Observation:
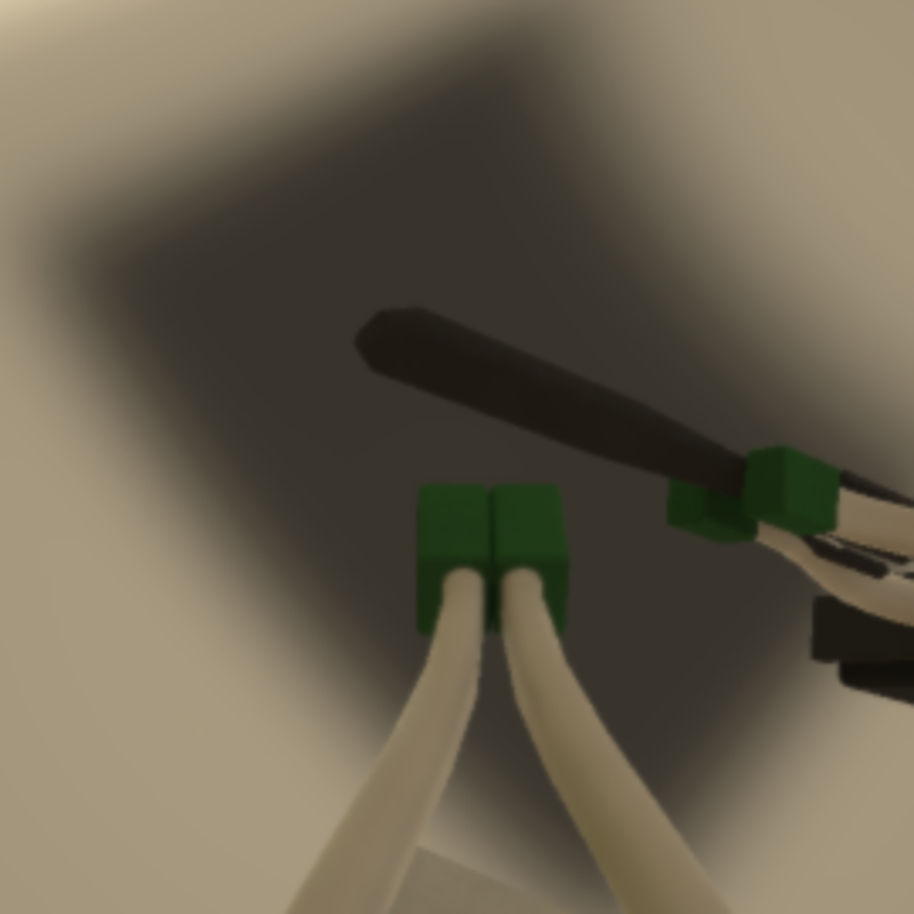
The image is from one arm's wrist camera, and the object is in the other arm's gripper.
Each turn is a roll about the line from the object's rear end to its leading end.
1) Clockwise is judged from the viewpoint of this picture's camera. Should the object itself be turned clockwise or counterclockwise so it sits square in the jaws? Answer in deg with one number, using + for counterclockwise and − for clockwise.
-26

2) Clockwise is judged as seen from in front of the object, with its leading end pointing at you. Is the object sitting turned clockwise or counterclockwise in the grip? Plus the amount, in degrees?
Counterclockwise, 26°

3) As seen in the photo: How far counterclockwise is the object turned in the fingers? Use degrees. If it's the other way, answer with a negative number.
+26
